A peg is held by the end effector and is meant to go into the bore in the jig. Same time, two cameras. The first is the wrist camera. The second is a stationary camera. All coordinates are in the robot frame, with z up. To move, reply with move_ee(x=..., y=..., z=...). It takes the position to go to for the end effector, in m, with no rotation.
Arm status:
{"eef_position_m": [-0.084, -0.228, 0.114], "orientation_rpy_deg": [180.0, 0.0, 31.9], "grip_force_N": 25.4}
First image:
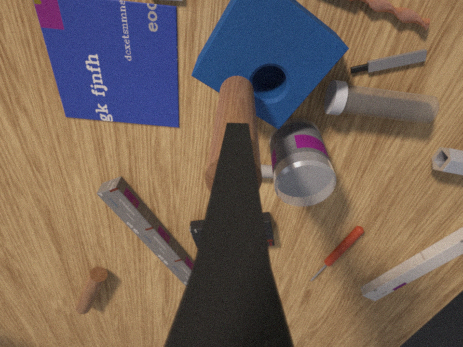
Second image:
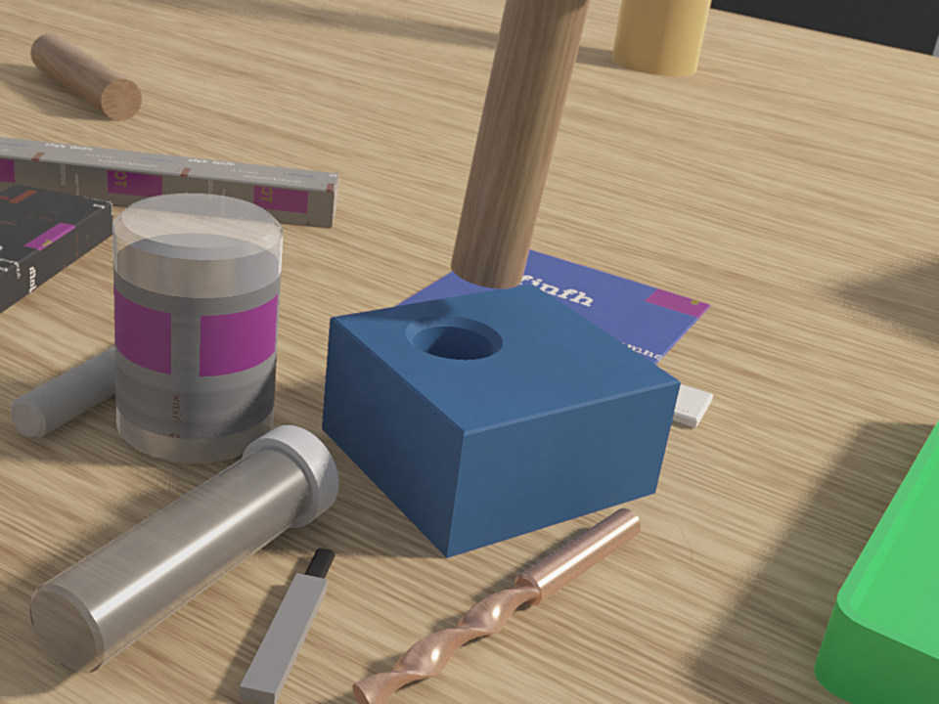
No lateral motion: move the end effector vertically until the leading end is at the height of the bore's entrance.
move_ee(x=-0.084, y=-0.228, z=0.103)
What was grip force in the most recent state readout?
25.4 N
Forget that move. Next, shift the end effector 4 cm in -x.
move_ee(x=-0.124, y=-0.228, z=0.114)
